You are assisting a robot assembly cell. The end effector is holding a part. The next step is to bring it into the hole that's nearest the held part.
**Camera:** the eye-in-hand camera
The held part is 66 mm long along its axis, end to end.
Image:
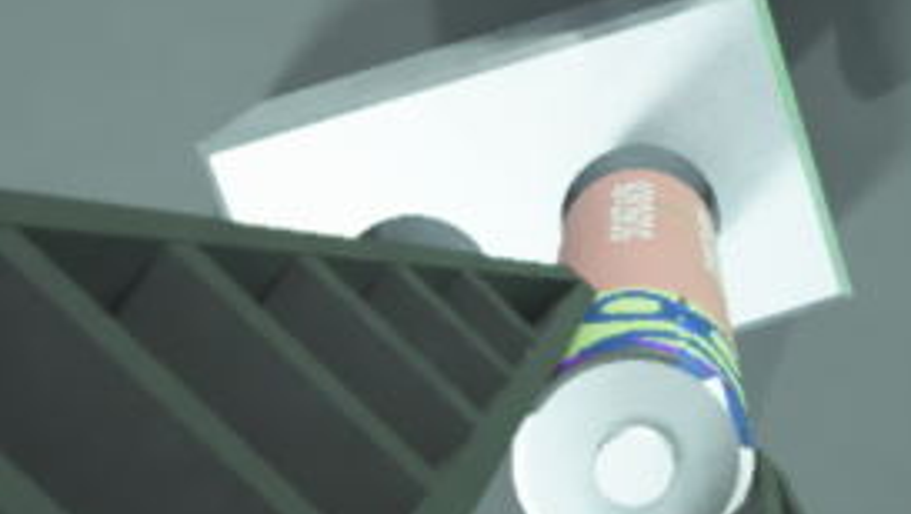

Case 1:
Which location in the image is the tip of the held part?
(638, 244)
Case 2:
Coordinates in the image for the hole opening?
(640, 223)
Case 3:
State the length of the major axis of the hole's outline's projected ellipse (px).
162 px
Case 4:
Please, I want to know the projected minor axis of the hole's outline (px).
155 px
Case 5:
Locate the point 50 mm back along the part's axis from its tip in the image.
(635, 393)
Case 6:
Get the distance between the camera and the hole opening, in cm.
19.1 cm
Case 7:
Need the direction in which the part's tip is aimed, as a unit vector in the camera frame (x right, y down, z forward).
[-0.10, -0.21, 0.97]
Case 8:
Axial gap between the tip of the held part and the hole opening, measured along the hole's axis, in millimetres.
Hard to tell when looking along the axis: roughly 5 to 25 mm. A side view would help.
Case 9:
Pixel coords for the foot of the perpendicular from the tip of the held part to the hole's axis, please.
(639, 244)
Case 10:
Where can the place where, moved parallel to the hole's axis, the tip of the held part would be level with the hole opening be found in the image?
(639, 222)
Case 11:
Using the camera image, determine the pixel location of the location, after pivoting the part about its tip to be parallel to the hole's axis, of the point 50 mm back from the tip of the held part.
(635, 393)
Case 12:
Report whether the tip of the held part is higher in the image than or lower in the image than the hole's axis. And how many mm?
Higher, 0.1 mm
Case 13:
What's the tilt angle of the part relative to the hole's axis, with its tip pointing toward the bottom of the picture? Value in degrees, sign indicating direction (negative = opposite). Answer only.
0.0
